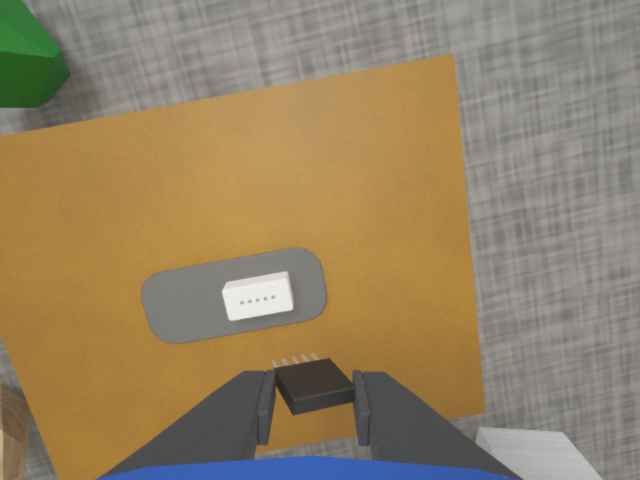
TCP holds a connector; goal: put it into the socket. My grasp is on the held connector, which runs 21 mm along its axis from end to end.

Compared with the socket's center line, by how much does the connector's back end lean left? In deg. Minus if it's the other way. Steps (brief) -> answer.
Tip at [293, 357]
20 mm back along its center line: [324, 399]
If it were straight, that would be at [291, 409]
The difference has a component of 31.1 px right
At about 4.92 px/mm, that's 31.1 / 4.92 = 6.3 mm
Its back end leans asin(6.3 / 20) = 18° that way, so its tip points left
=> -18
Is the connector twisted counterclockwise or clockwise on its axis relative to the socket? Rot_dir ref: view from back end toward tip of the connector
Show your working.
Across its tip, its midline runs from [271, 361] to [314, 354]
Matched to the socket, that would run from [271, 365] to [314, 350]
So it's rolled about 11° clockwise
=> clockwise
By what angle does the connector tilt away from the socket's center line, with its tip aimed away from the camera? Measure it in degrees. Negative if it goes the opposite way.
7
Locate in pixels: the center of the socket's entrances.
[257, 300]
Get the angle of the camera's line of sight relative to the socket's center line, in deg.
23°
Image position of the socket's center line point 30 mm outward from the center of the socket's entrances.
[246, 346]
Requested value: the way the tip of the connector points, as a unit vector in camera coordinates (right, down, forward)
[-0.37, -0.17, 0.91]
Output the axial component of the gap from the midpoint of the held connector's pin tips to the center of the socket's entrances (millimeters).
34.7 mm
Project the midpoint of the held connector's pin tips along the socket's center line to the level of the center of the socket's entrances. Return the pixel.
[295, 302]
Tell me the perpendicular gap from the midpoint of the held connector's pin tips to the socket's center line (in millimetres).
12.1 mm
